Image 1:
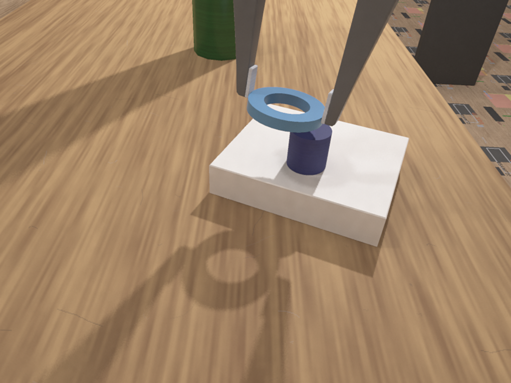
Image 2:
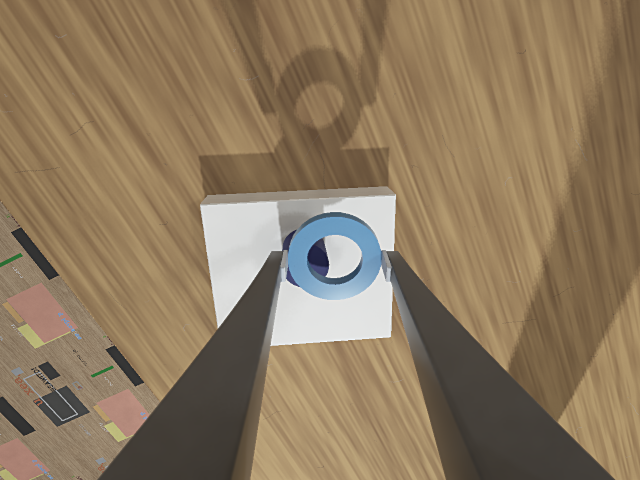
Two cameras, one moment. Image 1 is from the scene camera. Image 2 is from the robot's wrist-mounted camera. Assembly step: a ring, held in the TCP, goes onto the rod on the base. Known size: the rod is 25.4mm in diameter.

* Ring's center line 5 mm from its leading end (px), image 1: (286, 105)
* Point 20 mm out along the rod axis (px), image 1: (315, 98)
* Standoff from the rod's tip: 12 mm
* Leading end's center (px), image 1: (284, 113)
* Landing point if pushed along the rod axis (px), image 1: (283, 131)

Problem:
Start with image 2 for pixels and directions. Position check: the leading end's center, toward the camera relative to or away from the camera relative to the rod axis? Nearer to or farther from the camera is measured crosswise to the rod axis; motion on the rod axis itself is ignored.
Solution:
Toward

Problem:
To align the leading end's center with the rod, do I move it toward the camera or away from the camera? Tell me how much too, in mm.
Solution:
9 mm away

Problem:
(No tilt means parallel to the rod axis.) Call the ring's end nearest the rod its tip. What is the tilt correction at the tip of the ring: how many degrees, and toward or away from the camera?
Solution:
4° away from the camera

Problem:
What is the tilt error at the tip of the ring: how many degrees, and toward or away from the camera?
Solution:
4° toward the camera
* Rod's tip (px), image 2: (305, 266)
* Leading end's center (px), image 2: (334, 254)

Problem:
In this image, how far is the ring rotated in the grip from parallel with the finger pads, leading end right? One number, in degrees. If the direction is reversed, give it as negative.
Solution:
0
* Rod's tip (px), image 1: (311, 129)
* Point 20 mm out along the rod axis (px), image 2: (307, 282)
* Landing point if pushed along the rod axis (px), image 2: (331, 246)
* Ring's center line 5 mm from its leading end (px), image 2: (334, 259)

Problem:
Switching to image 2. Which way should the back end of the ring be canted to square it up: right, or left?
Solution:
It should be canted right.

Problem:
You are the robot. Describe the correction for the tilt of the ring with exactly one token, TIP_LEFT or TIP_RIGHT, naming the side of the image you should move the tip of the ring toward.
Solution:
TIP_LEFT

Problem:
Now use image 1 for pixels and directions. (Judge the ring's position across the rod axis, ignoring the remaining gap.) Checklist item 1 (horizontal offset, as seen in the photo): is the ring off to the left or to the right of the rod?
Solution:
Left

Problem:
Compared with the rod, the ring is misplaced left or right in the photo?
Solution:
Left
